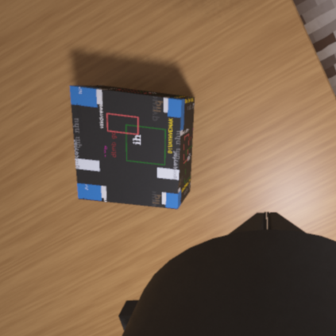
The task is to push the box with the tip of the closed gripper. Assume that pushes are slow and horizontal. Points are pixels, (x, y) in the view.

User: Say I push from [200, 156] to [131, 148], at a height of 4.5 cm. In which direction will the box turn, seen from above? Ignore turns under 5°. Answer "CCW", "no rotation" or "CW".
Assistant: no rotation
